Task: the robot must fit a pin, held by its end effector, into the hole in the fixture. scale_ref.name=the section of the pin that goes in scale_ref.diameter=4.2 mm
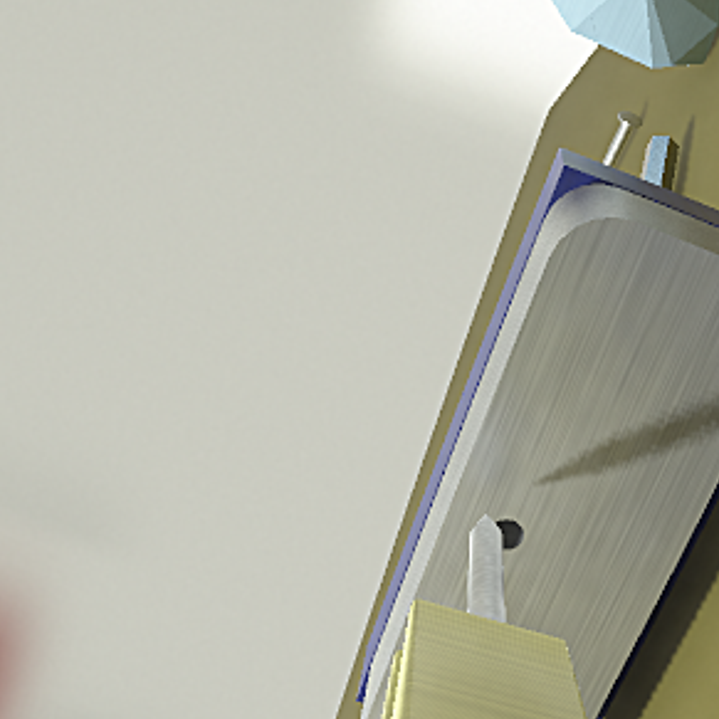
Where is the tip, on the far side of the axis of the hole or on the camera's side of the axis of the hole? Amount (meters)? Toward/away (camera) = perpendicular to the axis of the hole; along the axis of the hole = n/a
camera's side, 0.0052 m
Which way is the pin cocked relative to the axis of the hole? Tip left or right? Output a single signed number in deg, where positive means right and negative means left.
-1
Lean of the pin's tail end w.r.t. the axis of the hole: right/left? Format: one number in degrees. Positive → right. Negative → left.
1
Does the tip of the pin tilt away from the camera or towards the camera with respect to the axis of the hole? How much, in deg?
away, 3 degrees
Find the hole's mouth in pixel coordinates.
x=506, y=534
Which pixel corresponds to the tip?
x=486, y=516
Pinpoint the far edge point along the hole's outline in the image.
x=505, y=550
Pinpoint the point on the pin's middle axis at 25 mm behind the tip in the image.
x=486, y=608
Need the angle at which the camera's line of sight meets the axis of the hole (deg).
29 degrees
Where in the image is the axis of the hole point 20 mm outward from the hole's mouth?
x=505, y=612
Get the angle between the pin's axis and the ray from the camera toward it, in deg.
24 degrees
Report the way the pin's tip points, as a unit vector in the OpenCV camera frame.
[-0.02, -0.41, 0.91]
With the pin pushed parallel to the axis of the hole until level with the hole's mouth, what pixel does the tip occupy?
x=487, y=501
